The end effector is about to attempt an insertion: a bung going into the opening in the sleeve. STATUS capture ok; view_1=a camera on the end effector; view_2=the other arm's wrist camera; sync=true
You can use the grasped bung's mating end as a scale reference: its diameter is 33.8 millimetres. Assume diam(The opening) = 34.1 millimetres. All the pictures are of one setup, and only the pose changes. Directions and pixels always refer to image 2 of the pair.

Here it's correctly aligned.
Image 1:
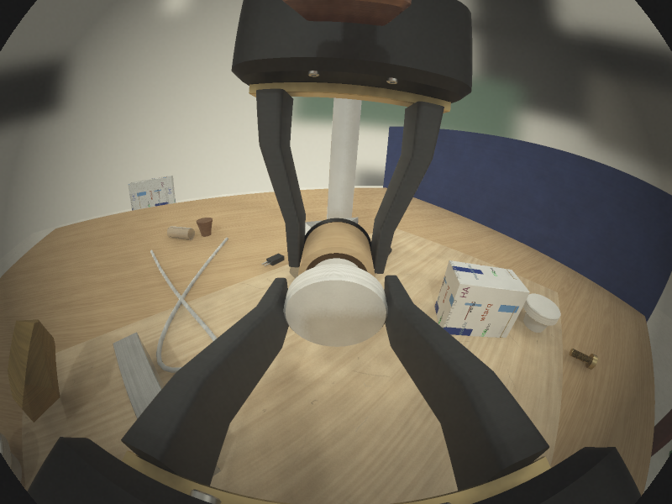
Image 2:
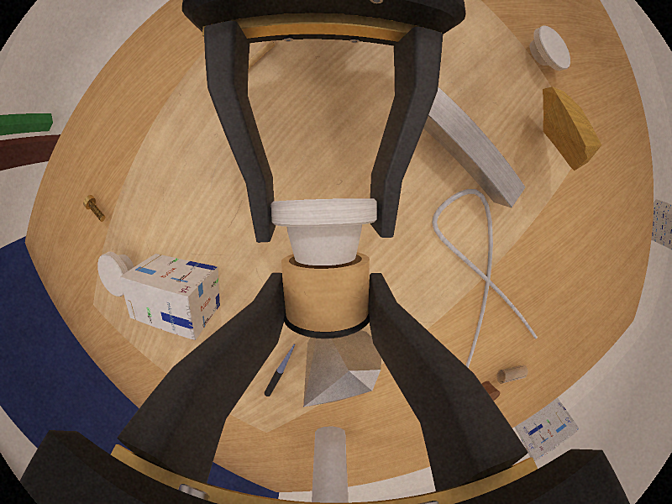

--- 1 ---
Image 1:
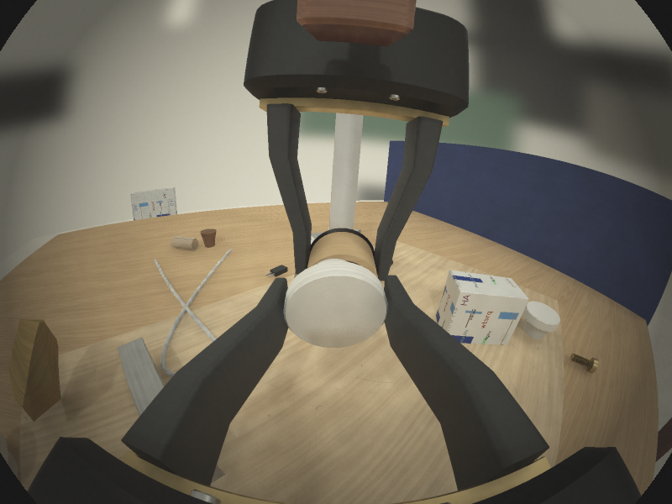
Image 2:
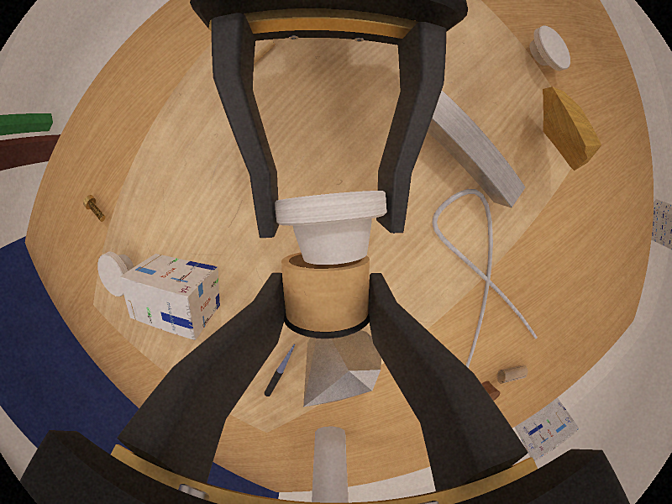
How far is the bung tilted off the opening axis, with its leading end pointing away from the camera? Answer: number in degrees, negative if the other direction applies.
0
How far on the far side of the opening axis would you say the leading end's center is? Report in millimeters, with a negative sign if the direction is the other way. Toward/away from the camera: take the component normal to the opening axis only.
-5.1
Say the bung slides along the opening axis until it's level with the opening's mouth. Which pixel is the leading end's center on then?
[335, 261]
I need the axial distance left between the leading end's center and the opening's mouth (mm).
2.5

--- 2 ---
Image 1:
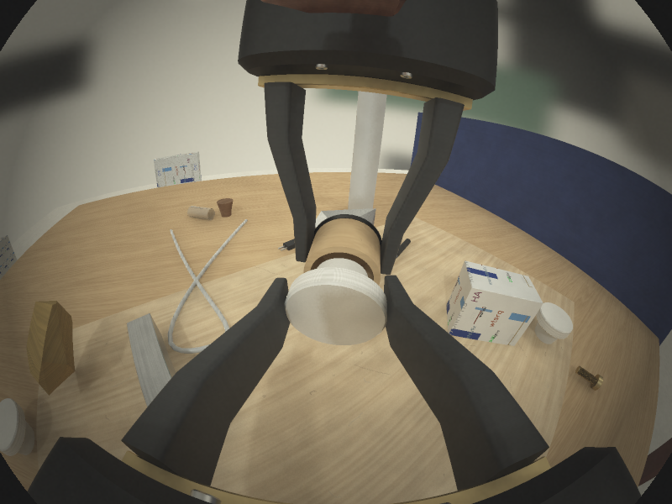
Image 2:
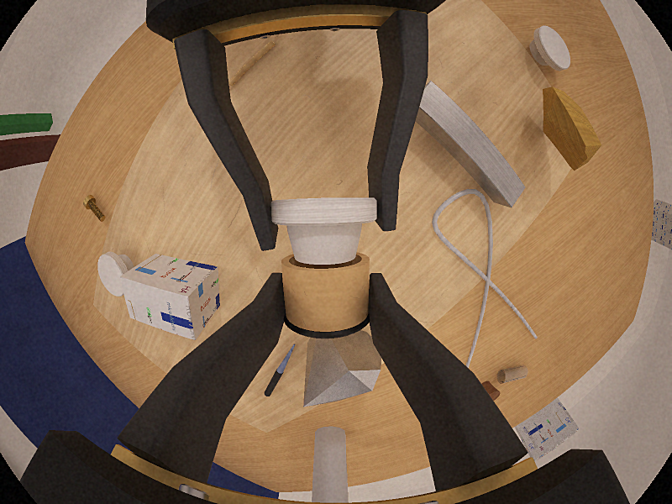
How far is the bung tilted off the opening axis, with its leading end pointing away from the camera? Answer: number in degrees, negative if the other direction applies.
0
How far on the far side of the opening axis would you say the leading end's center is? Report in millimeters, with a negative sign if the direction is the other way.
0.0
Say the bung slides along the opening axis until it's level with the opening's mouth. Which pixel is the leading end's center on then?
[325, 258]
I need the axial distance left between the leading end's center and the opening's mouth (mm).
0.9

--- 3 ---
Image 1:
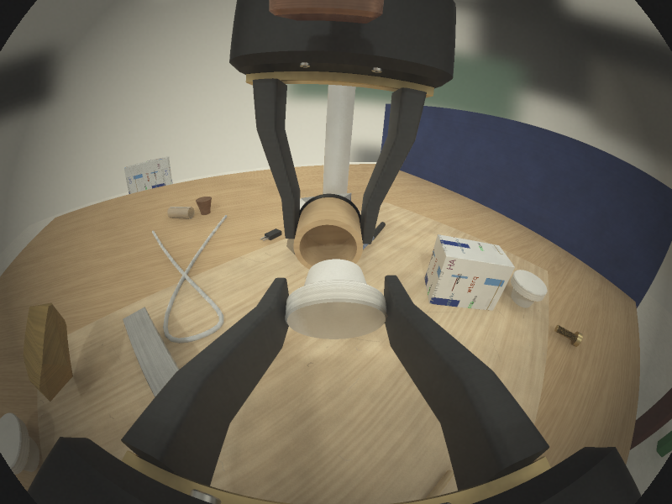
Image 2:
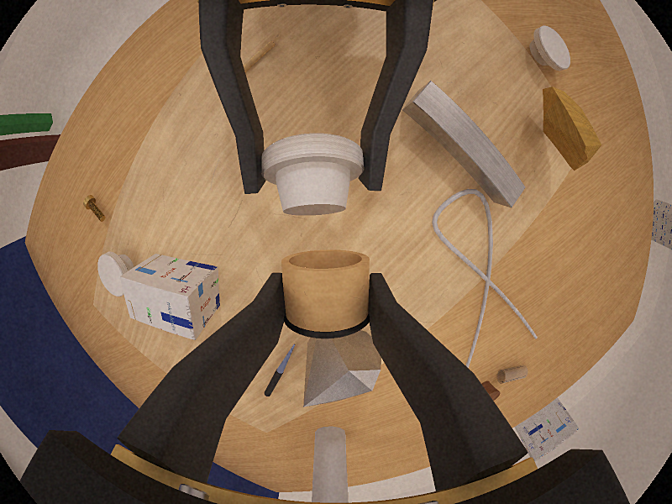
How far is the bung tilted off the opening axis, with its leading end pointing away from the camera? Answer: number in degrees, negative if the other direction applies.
-12
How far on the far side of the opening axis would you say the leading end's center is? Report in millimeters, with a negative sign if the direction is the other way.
-0.4
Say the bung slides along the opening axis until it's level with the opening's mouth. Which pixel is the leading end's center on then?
[316, 259]
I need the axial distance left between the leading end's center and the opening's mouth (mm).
22.5
